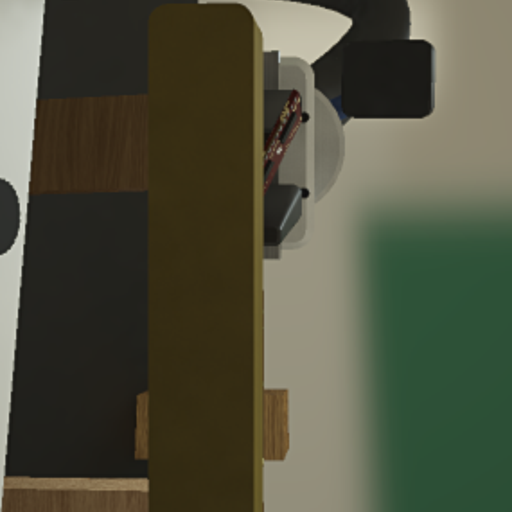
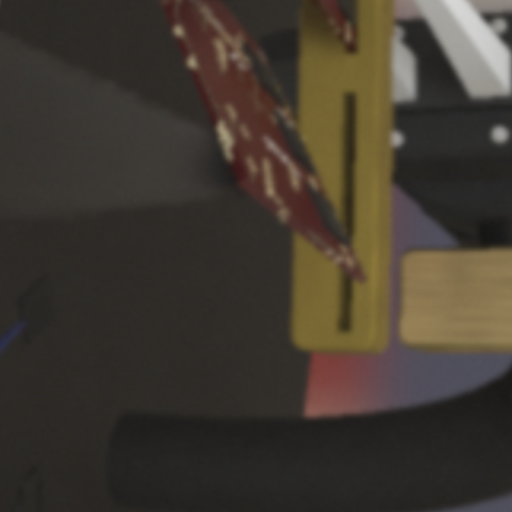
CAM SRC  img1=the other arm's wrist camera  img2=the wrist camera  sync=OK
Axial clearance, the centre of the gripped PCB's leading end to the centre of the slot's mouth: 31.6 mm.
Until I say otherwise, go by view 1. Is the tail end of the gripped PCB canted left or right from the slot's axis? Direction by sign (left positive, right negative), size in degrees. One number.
+1
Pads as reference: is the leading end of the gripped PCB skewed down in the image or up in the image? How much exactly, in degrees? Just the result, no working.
10° up
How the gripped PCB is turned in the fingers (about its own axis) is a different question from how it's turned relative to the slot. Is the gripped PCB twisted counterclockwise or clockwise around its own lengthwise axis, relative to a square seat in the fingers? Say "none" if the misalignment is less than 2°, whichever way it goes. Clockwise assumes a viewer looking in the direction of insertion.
Counterclockwise
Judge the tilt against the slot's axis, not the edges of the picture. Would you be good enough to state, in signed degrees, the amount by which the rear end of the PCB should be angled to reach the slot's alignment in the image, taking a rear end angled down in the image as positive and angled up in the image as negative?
-4°
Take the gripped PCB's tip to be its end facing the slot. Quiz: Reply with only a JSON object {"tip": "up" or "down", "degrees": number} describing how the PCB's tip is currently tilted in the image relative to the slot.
{"tip": "up", "degrees": 4}
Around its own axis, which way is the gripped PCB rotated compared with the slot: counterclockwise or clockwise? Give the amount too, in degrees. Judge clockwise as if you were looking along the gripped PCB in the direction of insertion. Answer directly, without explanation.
27° counterclockwise
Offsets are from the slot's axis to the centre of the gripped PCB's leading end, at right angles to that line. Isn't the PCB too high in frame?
No
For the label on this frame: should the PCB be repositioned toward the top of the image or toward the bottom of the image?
Top
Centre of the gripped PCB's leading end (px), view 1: [250, 180]
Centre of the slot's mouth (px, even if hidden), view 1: [230, 174]
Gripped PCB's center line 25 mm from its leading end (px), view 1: [258, 182]
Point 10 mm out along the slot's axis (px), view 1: [237, 172]
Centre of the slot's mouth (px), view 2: [347, 209]
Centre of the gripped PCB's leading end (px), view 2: [308, 161]
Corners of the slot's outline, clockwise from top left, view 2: [343, 92], [356, 91], [351, 331], [337, 331]
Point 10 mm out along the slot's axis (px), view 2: [336, 199]
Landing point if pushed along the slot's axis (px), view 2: [347, 196]
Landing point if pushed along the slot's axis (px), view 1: [230, 188]
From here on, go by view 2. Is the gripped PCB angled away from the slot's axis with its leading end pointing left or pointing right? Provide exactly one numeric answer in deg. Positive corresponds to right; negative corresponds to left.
+1
